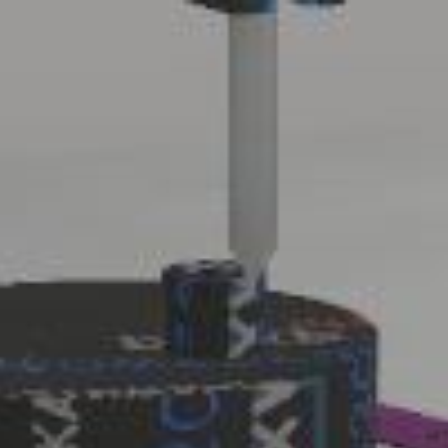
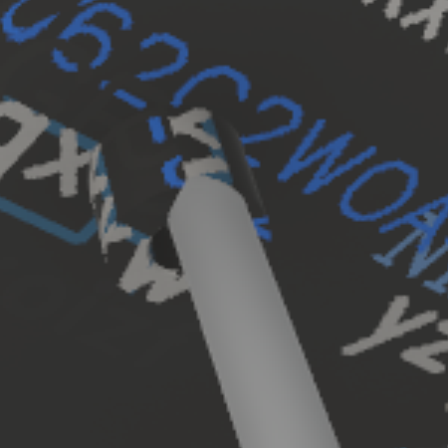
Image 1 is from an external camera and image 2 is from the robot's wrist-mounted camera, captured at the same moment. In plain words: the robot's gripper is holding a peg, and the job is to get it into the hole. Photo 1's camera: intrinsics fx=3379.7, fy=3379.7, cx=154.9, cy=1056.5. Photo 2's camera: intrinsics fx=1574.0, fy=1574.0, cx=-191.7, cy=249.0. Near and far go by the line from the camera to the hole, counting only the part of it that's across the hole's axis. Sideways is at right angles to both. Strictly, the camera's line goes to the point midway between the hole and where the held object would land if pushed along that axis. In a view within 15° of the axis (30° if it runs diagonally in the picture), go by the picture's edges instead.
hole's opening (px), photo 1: (214, 270)
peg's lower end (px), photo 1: (253, 276)
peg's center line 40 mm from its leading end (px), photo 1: (253, 33)
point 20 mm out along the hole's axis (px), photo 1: (214, 151)
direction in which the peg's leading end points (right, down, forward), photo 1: [0.01, 0.90, 0.43]
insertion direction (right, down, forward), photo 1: [0.01, 0.92, 0.40]
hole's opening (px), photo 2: (187, 246)
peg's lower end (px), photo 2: (196, 184)
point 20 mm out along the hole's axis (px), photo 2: (226, 383)
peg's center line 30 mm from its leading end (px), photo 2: (270, 395)
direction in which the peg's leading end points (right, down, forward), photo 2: [-0.05, -0.68, 0.74]
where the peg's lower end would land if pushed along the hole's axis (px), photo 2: (195, 183)
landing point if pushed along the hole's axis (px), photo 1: (253, 277)

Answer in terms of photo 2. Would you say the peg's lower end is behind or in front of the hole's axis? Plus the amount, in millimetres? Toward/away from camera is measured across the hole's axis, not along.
in front, 8.9 mm

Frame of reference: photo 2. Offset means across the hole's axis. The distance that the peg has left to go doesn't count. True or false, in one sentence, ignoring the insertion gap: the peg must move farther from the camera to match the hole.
True, it must move farther from the camera.

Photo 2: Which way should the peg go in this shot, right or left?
It should go left.

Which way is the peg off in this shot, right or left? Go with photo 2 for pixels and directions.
It's off to the right.

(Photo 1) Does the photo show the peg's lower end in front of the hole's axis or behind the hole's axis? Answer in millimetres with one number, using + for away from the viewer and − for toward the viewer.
-6.5

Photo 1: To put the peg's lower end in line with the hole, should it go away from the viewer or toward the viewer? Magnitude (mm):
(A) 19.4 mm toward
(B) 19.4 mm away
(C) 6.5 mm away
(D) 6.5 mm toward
C
